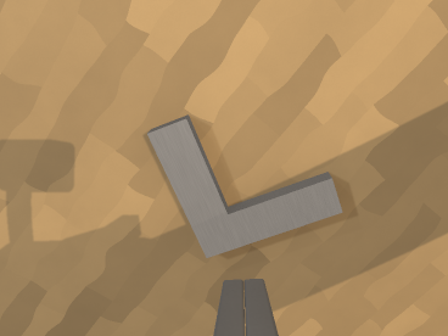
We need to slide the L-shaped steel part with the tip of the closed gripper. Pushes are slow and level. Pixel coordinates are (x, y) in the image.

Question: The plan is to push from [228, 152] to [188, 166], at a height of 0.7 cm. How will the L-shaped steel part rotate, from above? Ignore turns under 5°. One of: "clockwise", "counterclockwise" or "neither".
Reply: counterclockwise
